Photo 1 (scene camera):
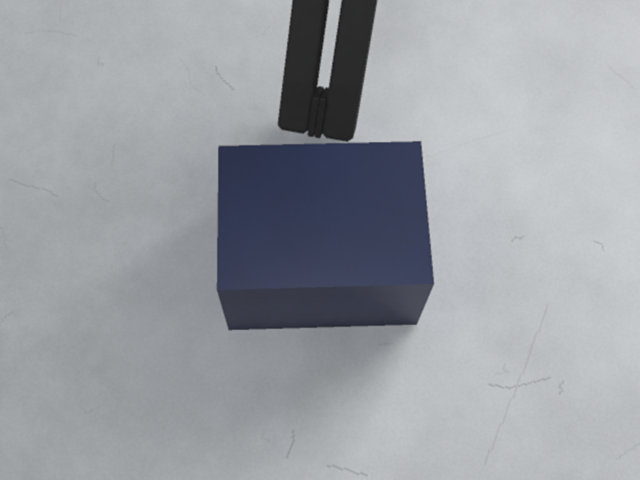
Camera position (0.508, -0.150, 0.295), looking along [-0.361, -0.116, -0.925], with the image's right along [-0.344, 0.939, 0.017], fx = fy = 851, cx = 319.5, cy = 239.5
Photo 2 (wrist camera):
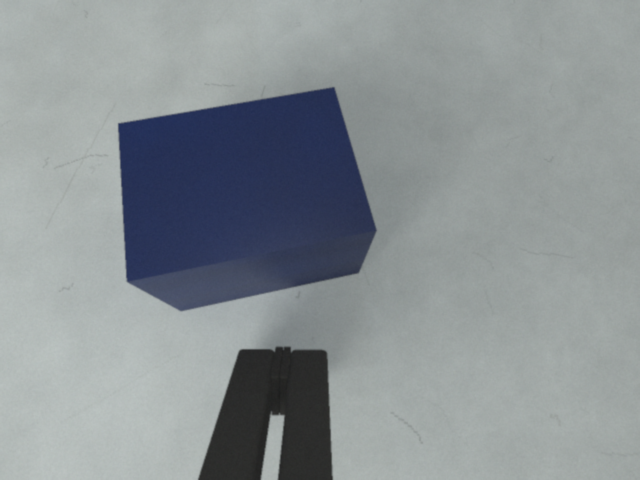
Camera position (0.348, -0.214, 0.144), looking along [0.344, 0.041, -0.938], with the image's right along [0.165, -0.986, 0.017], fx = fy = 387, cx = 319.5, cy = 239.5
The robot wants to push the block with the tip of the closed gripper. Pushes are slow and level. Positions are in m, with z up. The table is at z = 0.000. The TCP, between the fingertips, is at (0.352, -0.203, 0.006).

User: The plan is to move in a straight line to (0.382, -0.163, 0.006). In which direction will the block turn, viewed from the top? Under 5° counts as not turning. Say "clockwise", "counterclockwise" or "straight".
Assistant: clockwise

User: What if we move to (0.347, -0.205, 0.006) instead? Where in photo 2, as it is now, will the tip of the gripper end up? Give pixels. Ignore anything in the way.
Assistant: (284, 382)
